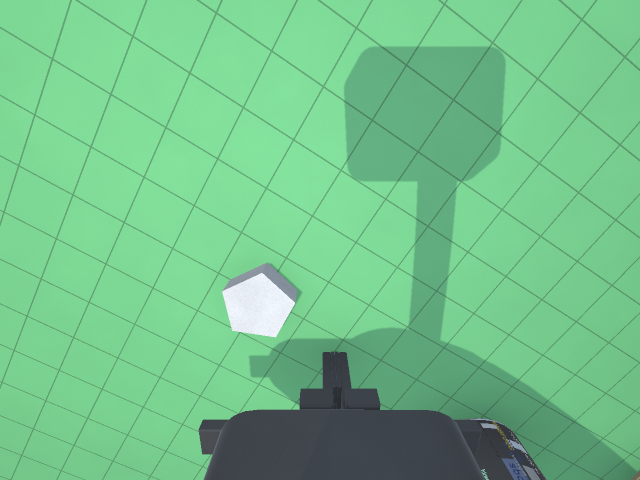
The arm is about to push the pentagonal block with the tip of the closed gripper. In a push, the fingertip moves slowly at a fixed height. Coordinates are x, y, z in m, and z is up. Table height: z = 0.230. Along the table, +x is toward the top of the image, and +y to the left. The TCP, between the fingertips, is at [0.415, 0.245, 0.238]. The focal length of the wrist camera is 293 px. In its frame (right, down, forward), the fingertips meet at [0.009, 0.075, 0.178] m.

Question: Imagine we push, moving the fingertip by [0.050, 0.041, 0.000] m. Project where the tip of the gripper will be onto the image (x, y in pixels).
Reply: [262, 288]

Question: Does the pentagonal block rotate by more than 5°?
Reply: Yes.

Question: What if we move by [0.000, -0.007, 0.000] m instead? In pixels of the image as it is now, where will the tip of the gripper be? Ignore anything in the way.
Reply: [346, 362]

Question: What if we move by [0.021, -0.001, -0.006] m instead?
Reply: [335, 328]
